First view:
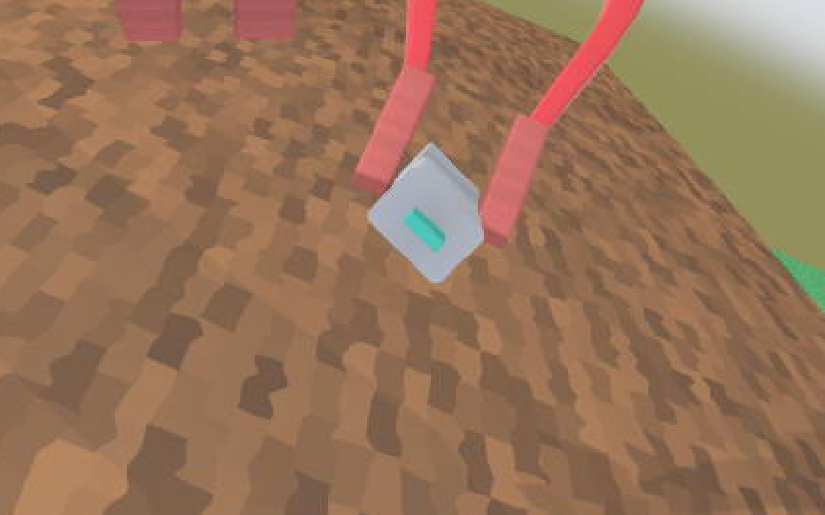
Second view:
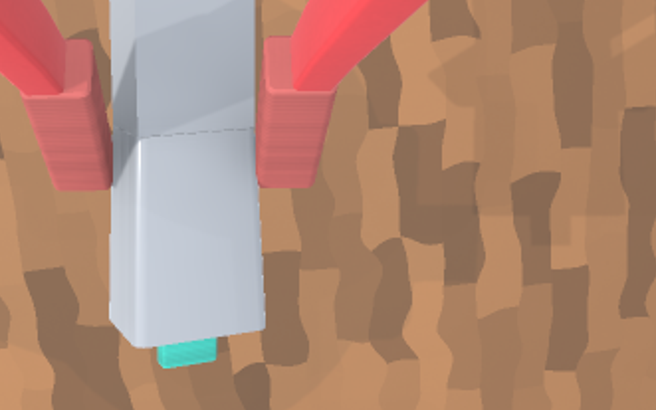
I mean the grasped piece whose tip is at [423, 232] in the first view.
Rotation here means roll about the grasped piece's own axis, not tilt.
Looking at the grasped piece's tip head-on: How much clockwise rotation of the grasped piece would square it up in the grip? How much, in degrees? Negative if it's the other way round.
-21
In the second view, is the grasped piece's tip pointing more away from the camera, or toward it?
away
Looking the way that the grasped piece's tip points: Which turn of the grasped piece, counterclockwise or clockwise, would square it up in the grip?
clockwise
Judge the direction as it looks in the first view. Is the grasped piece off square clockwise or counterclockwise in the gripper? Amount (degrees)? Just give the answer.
21 degrees clockwise
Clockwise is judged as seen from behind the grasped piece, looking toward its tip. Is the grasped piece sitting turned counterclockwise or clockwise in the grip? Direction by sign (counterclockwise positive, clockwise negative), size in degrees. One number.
21
